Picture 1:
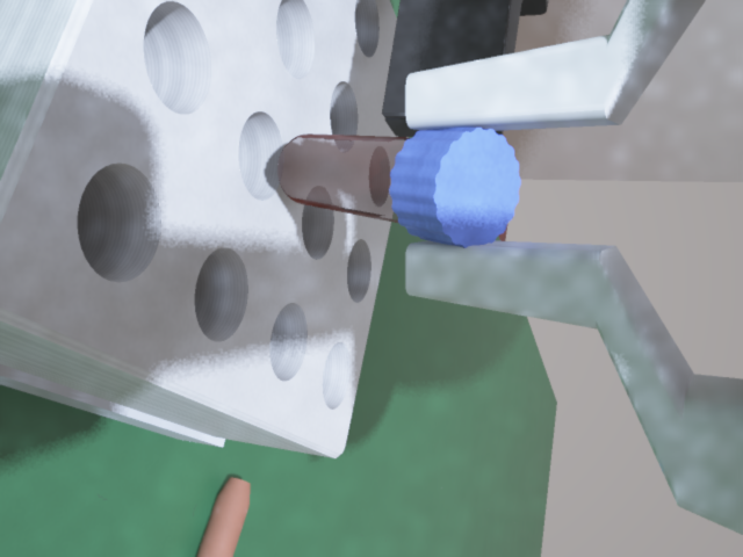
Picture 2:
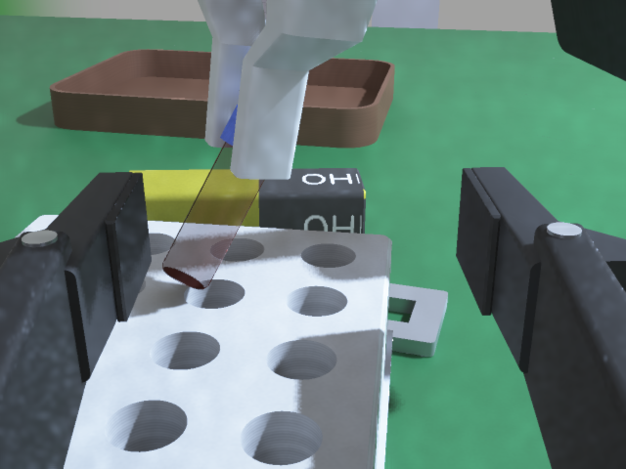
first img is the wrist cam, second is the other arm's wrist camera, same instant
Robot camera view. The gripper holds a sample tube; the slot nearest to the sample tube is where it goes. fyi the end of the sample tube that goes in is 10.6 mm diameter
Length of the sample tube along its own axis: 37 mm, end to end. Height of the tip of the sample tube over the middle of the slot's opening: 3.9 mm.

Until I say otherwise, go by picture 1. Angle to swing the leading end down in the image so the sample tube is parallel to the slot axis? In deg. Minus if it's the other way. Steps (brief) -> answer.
Leading end at [305, 169]
30 mm back along its center line: [438, 184]
If it were straight, that would be at [503, 171]
The difference has a component of 11.9 px down in the image
At about 8.03 px/mm, that's 11.9 / 8.03 = 1.5 mm
Its tail end leans asin(1.5 / 30) = 3° that way, so its leading end points up in the image
So: 3

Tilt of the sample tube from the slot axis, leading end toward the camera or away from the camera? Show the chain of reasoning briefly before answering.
If it were straight, the sample tube would be seen about 63° from end-on
It's seen about 31° from end-on
Its tail end leans 63 - 31 = 32° toward the camera, so its leading end points away from the camera
So: Away

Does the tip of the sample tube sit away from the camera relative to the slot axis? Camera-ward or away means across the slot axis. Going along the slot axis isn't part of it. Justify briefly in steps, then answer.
Picture 1: leading end at [305, 169], slot at [262, 156]
Picture 2: leading end at [183, 278], slot at [214, 293]
Let g be the gap along the axis, d the offset away from picture 1's camera, and s the offset downward in picture 1
s ≈ 1.8 mm
In picture 1 it looks 6.3 mm out along the axis: 0.86 g + 0.51 d - 0.01 s = 6.3
In picture 2 it looks -6.1 mm across the axis (right is positive): -0.96 d - 0.26 s = -6.1
Solving: g = 3.9 mm, d = 5.9 mm
So: Yes

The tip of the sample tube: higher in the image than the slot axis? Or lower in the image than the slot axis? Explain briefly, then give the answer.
Leading end at [305, 169], slot at [262, 156]
Gap along the axis ≈ 3.9 mm
Pushed straight in, it lands at [282, 169]
Its miss has a component of 12.5 px down in the image
Scale that way ≈ 6.81 px/mm
Offset = 12.5 / 6.81 = 1.8 mm
So: Lower
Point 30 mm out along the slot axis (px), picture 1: [465, 156]
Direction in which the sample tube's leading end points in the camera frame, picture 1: [-0.59, -0.19, 0.78]
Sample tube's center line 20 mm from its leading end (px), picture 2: [228, 192]
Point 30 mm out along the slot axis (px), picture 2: [207, 156]
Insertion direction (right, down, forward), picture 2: [-0.01, 0.91, 0.41]
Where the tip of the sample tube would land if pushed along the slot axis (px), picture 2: [184, 294]
